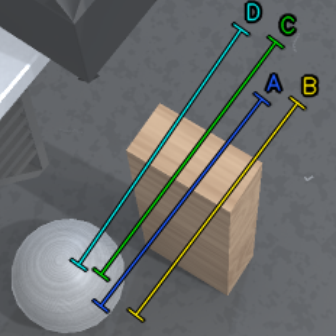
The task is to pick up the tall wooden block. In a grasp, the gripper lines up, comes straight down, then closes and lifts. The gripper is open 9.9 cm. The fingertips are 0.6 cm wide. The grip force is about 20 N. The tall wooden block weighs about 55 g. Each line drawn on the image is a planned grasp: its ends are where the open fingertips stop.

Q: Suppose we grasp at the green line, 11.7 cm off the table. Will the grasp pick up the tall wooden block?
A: No.
